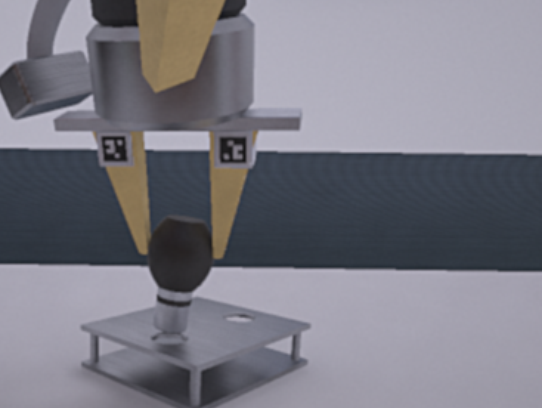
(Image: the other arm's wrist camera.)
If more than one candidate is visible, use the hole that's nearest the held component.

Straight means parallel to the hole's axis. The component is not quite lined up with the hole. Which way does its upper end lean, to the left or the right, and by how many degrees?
To the right, 7.2°
